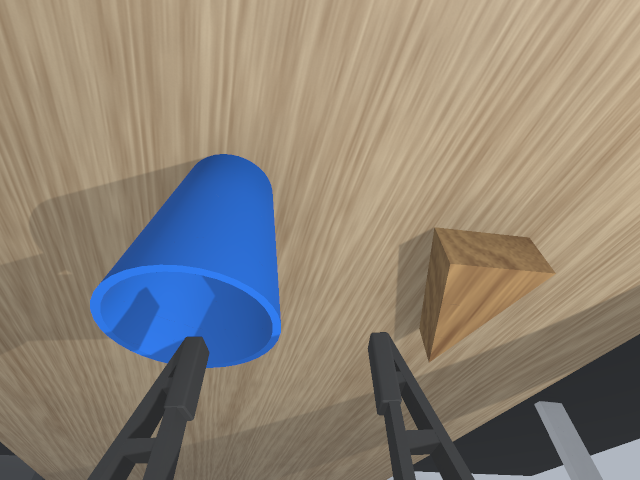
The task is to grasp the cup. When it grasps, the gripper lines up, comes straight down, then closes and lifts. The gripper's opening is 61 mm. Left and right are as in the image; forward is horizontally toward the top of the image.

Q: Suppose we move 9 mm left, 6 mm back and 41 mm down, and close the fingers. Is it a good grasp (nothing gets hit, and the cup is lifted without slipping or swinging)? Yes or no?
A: Yes

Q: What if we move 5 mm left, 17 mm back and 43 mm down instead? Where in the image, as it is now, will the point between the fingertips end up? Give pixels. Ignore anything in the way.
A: (284, 282)

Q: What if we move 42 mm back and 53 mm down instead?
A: (297, 297)
